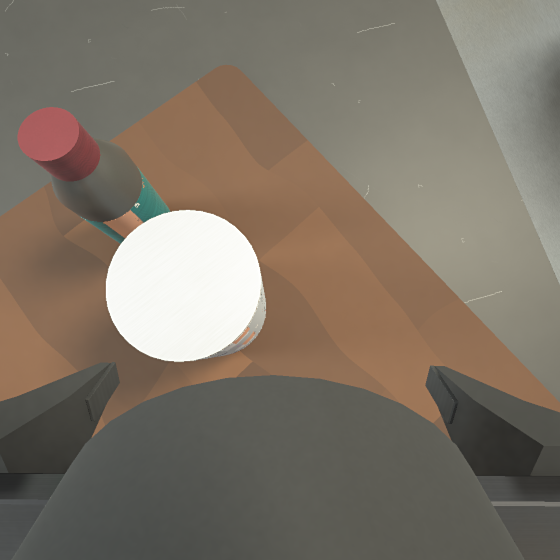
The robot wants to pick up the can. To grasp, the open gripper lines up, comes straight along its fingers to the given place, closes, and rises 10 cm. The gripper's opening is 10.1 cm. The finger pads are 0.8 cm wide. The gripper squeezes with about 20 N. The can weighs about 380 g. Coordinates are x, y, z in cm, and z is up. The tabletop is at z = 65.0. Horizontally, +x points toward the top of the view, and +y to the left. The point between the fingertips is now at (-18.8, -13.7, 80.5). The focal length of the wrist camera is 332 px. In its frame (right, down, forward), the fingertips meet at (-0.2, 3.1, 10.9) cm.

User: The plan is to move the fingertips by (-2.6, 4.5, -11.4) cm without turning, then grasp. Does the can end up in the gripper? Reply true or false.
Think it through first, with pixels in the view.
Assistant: Open fingertips: (124, 401) and (281, 403)
Their height above the table: 4.0 cm
Way in: clear.
Between the pads: nothing. They close 3.1 cm to the side of it.
Answer: false

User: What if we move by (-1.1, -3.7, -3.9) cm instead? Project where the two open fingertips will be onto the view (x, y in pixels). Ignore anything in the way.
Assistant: (243, 390) and (473, 392)

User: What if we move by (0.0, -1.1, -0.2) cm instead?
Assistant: (155, 371) and (457, 374)

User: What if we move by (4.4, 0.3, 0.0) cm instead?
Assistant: (120, 242) and (407, 247)

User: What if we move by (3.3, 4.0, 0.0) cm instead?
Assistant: (10, 271) and (305, 276)

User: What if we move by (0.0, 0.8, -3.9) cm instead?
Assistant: (139, 364) and (368, 366)

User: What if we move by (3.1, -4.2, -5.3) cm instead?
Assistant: (256, 300) and (456, 302)
